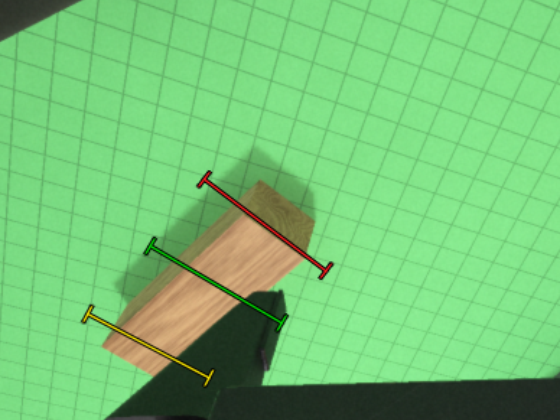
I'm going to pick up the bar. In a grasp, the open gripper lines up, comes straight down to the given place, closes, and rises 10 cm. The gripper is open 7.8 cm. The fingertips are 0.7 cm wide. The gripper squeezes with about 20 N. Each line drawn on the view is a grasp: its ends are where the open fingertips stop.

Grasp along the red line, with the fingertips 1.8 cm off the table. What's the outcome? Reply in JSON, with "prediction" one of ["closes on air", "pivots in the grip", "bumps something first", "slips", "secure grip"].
{"prediction": "secure grip"}
